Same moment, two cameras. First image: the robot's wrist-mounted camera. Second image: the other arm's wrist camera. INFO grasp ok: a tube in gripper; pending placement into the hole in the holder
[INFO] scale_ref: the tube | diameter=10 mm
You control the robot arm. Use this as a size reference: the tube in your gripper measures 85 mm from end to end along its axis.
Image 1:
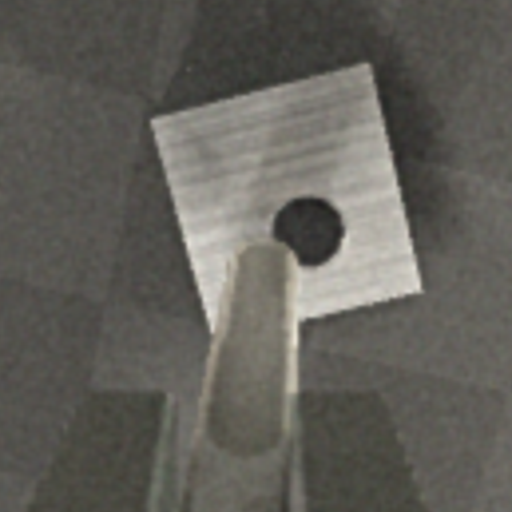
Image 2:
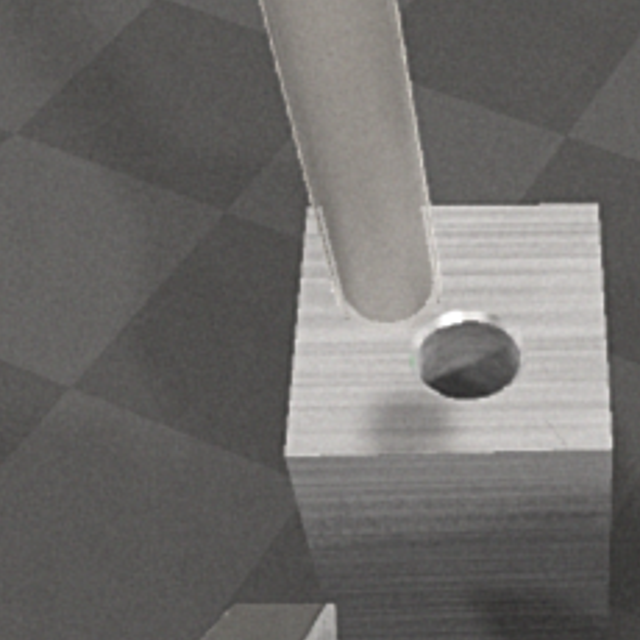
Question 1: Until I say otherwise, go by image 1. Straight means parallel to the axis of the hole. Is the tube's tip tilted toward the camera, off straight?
Yes.

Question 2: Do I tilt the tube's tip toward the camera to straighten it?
No.

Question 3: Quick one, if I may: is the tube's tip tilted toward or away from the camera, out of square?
Toward

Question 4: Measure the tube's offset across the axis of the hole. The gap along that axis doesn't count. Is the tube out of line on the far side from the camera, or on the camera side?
On the far side from the camera, 2.6 mm.

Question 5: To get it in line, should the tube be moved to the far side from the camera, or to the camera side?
To the camera side, 2.6 mm.

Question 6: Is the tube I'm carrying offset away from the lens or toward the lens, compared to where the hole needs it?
It's offset away from the lens.

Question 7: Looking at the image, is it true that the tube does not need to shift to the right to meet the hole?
No

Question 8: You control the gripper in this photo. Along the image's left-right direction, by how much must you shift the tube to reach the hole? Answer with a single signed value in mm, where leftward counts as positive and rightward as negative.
-6.2 mm
